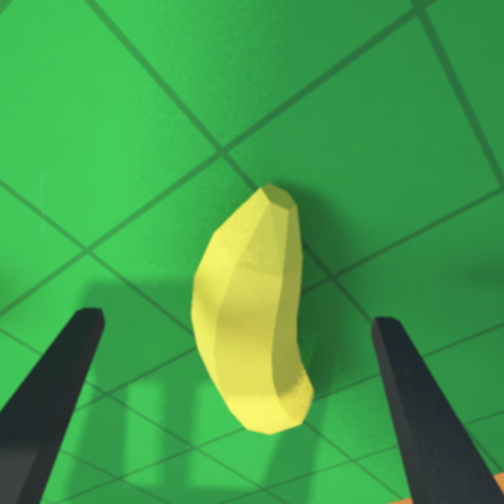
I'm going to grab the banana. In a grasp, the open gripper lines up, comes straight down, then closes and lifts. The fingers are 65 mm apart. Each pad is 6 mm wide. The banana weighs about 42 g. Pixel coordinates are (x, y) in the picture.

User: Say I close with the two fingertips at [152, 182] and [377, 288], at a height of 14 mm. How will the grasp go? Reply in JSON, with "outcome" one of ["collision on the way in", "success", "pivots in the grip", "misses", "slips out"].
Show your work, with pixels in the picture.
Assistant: Way in: clear.
The fingers overlap it by 5 mm from their tips.
They meet a corner or a slope.
That's too steep for friction to hold.
Answer: {"outcome": "slips out"}
